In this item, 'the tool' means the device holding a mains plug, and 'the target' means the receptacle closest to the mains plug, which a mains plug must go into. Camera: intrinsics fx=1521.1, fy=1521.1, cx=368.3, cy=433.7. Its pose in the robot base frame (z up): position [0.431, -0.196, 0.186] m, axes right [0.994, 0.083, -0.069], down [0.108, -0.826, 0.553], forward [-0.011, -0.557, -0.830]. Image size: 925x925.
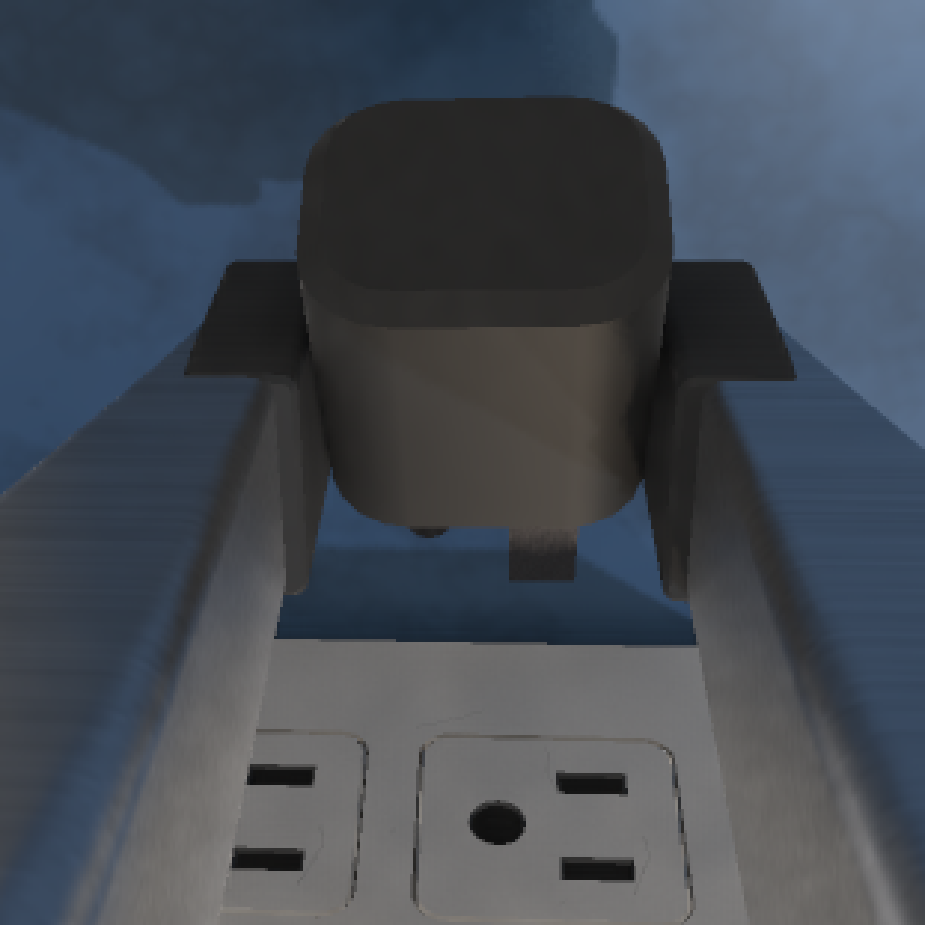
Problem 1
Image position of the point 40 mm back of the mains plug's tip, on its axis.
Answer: (484, 249)
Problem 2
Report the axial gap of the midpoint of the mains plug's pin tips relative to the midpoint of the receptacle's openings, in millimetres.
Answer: 42.2 mm
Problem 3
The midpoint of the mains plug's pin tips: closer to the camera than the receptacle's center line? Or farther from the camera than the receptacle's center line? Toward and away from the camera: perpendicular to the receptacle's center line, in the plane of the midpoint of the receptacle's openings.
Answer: Farther
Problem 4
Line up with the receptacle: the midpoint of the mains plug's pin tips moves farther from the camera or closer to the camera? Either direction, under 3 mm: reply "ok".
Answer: ok
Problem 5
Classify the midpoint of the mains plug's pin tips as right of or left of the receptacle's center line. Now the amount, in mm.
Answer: Left, 7.3 mm
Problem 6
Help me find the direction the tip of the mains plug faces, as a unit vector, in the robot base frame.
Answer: [0.13, -0.92, -0.36]
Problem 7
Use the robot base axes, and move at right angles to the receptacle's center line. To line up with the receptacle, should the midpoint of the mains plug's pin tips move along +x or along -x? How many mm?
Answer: +x, 7.2 mm
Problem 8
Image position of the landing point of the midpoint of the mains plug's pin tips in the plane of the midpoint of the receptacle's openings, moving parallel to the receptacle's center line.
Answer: (485, 814)
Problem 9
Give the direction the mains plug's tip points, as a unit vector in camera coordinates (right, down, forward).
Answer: [0.07, 0.58, 0.81]
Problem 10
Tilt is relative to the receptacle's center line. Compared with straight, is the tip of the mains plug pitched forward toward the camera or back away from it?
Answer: The tip is pitched back away from the camera.
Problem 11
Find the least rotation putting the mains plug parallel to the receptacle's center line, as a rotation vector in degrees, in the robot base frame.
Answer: [-21, -3, -1]
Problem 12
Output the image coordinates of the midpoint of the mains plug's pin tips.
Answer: (488, 520)
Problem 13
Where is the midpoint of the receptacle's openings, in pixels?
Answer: (549, 823)
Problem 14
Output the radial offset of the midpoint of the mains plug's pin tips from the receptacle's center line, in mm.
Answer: 7.3 mm
